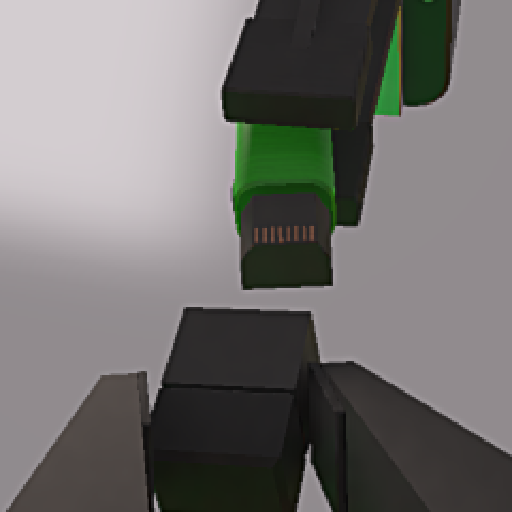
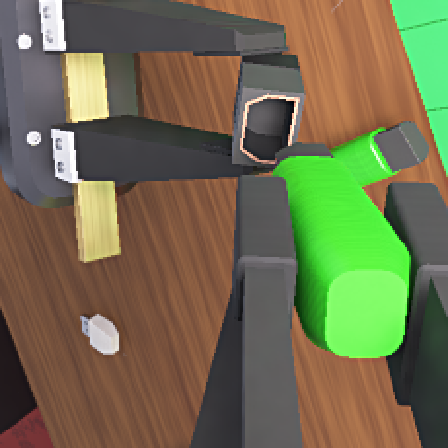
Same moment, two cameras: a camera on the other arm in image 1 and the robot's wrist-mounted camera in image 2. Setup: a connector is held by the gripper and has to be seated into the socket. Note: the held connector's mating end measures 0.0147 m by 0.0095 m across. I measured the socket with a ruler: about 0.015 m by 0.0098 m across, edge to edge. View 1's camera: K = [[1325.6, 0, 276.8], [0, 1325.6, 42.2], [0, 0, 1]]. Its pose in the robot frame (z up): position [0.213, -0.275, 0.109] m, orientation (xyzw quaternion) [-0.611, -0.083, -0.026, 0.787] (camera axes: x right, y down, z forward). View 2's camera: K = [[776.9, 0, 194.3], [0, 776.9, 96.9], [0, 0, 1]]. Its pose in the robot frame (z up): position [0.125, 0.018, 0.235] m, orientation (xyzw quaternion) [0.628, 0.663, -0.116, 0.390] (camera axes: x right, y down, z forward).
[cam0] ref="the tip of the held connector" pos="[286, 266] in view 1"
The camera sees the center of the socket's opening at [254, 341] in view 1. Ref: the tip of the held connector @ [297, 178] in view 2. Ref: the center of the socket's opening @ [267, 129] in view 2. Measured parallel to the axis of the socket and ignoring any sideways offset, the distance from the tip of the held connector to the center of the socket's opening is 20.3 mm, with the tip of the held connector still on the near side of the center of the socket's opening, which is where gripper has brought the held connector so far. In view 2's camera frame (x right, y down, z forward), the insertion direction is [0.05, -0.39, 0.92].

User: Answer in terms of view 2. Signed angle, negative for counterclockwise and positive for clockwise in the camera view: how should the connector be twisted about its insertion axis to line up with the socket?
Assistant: 5°

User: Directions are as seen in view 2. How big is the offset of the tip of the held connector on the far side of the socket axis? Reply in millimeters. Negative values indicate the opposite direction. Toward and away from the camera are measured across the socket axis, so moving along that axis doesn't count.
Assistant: +1.6

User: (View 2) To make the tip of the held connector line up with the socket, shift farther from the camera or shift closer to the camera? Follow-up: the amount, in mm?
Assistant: closer, 1.6 mm

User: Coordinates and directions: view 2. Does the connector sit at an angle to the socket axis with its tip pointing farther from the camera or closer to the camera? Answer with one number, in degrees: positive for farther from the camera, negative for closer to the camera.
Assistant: +10

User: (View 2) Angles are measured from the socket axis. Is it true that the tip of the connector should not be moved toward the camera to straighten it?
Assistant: No

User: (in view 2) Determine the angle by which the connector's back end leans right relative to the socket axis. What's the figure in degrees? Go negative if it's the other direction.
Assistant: +6

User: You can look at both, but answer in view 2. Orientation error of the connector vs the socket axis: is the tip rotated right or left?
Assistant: left

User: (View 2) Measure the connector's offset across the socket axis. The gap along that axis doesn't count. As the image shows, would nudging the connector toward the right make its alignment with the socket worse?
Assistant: Yes

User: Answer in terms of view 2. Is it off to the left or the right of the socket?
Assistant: right
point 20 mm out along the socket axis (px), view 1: [279, 244]
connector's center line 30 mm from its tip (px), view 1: [283, 154]
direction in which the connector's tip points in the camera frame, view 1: [0.01, 0.52, -0.85]
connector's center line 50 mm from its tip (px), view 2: [357, 296]
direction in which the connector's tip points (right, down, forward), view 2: [-0.03, -0.21, 0.98]
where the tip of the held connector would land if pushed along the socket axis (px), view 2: [290, 133]
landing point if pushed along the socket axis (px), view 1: [261, 365]
